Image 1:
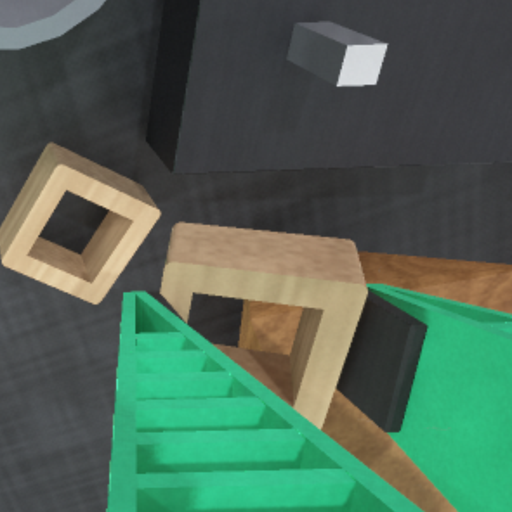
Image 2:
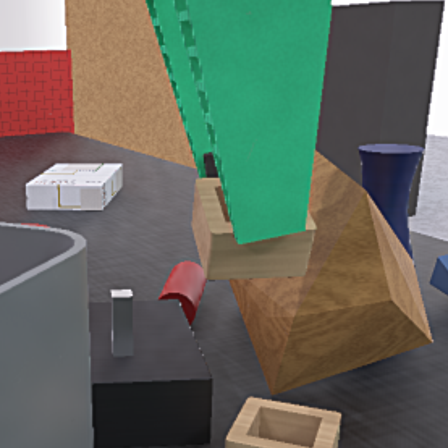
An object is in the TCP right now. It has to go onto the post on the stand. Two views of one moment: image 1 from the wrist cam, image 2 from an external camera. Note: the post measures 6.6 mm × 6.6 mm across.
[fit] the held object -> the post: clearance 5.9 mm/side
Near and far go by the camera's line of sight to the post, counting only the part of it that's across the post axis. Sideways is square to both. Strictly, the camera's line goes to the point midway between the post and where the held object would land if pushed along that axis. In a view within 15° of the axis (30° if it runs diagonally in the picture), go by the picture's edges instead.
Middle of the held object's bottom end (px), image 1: (244, 303)
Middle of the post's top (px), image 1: (361, 65)
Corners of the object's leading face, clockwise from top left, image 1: (173, 220), (357, 239), (312, 381), (151, 356)
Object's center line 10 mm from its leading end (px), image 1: (244, 332)
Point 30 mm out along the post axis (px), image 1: (472, 116)
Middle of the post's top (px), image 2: (121, 293)
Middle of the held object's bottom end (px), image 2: (245, 249)
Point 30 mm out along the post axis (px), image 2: (120, 201)
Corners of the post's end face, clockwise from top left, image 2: (110, 290), (130, 289), (132, 296), (112, 297)
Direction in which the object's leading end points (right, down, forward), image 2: [0.02, 0.75, 0.67]
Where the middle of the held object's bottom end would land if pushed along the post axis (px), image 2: (242, 309)
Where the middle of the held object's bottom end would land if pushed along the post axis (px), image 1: (209, 255)
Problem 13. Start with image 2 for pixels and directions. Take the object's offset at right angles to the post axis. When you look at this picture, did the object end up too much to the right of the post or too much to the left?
right
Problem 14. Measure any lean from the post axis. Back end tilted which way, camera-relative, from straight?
Toward the camera.
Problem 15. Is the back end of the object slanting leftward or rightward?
It slants rightward.
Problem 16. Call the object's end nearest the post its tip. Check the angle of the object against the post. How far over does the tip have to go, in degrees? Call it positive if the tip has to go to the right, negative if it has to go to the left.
+2.8°
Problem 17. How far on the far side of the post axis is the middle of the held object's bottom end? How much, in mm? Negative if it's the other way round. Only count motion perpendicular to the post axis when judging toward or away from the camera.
-13.7
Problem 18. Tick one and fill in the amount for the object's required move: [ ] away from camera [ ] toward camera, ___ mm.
Away from camera, 13.7 mm
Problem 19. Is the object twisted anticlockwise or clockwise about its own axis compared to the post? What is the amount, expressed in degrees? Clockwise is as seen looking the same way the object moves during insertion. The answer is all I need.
0.0°
